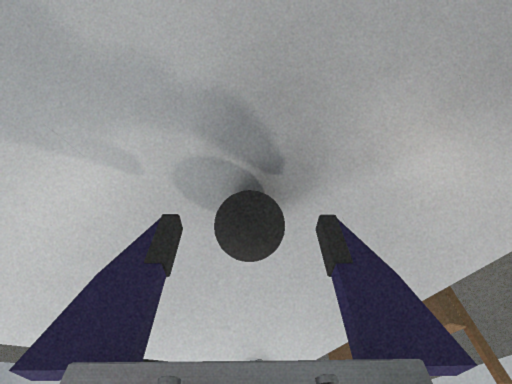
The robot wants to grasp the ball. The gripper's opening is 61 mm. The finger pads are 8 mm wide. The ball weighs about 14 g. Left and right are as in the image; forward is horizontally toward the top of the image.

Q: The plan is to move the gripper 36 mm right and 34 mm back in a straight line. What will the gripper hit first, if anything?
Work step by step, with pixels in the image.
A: Path of the gripper's tip: [249, 221] to [317, 263]
Height above the table: 25 mm to 25 mm
After 21 mm, a finger hits the ball at [217, 238].
Answer: The ball
